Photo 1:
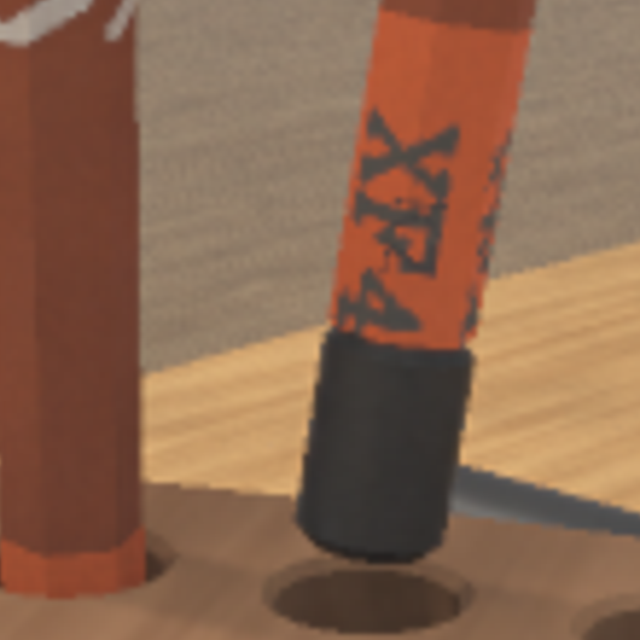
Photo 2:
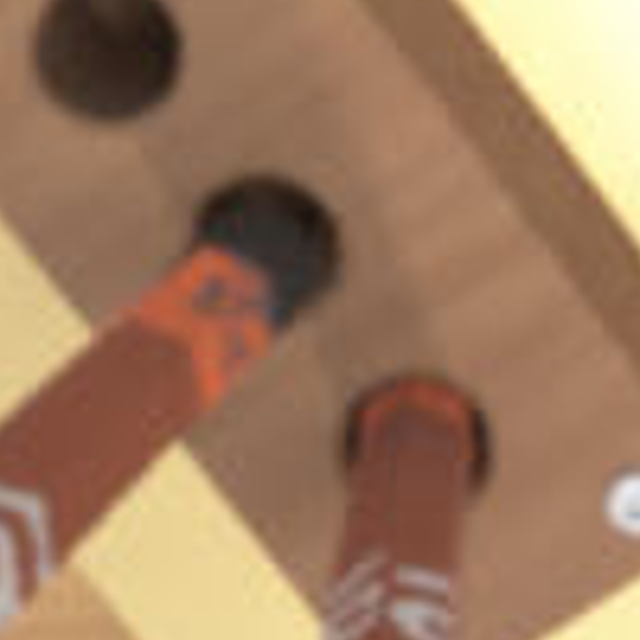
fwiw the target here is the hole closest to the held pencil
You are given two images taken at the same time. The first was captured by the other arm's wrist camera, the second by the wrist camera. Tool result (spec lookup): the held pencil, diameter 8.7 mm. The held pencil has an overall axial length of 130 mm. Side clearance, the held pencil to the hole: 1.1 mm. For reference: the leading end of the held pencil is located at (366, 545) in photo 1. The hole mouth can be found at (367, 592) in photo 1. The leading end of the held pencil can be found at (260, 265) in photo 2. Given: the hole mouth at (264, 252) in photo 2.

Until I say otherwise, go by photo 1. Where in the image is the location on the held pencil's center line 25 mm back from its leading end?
(438, 121)
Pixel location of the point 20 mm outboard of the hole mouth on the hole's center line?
(374, 260)
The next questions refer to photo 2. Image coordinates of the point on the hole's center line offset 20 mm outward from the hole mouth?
(237, 331)
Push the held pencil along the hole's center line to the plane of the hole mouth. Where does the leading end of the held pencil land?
(264, 255)
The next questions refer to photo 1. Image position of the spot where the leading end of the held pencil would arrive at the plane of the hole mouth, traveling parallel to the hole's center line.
(365, 590)
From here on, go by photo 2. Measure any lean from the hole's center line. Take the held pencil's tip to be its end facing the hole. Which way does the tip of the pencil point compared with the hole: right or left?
Right
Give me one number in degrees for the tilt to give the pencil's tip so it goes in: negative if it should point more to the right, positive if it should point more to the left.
+8.7°
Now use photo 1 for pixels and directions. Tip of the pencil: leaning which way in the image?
Left
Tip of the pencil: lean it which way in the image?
Right
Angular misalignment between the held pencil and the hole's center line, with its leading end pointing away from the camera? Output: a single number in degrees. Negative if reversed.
-4.0
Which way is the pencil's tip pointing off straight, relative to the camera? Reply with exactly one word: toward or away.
toward
